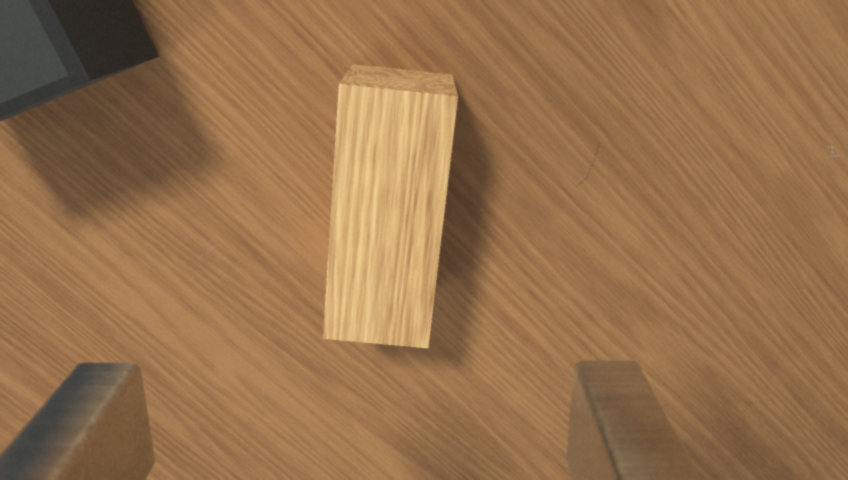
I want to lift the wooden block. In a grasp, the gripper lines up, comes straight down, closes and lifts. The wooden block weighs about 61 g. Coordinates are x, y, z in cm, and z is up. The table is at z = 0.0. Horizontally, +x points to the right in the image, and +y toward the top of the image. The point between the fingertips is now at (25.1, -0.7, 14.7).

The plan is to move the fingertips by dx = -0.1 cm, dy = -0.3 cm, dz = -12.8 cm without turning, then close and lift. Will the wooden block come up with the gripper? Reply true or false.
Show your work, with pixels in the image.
Open fingertips: (289, 189) and (490, 188)
Their height above the table: 1.8 cm
Way in: clear.
The fingers overlap it by 2.3 cm from their tips.
Width at the pads: 3.3 cm
Once gripped, the pads press on it about 5° from head-on.
Weight: about 61 g
Center of mass: (389, 202), 0.4 cm horizontally from the middle of where it's gripped
The pads can hold that.
Answer: true

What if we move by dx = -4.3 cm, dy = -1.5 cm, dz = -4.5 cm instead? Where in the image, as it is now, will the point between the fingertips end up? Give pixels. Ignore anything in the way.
(176, 353)
